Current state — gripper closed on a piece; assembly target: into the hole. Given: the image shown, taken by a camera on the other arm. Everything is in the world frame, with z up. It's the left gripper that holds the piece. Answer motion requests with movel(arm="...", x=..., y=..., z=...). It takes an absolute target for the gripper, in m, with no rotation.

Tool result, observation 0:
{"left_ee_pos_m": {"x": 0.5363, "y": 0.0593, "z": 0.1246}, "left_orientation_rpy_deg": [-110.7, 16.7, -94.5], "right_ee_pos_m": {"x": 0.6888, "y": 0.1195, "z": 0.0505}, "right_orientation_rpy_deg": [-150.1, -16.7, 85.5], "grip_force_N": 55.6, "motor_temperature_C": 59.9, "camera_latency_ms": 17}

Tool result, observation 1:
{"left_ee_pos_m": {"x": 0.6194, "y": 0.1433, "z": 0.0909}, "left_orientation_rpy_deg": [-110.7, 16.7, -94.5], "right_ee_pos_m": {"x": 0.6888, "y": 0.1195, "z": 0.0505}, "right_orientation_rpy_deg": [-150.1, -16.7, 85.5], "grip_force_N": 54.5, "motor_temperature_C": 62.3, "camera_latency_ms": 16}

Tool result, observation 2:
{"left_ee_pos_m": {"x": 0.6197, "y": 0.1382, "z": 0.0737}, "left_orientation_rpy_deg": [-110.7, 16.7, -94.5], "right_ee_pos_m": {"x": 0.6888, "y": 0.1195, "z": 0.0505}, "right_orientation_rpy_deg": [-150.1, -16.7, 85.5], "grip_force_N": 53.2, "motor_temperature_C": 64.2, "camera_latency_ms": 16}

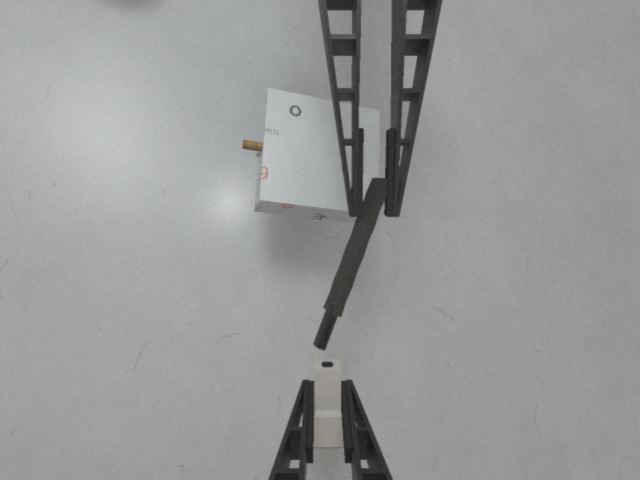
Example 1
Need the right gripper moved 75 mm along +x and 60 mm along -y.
movel(arm="right", x=0.7638, y=0.0595, z=0.0505)
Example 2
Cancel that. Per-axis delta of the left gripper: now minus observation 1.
{"x": 0.0003, "y": -0.0051, "z": -0.0172}
